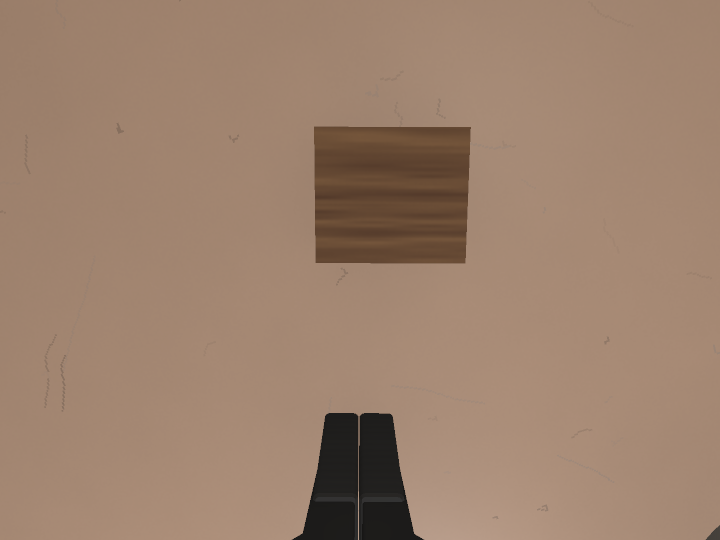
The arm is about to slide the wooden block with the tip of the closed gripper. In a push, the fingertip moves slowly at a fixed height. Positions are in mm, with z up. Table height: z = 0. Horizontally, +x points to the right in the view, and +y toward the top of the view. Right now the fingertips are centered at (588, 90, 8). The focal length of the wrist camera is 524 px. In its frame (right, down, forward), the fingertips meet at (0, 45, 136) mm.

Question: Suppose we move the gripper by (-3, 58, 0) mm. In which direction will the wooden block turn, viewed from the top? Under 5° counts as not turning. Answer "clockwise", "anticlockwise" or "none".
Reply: clockwise

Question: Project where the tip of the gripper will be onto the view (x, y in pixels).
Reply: (346, 219)
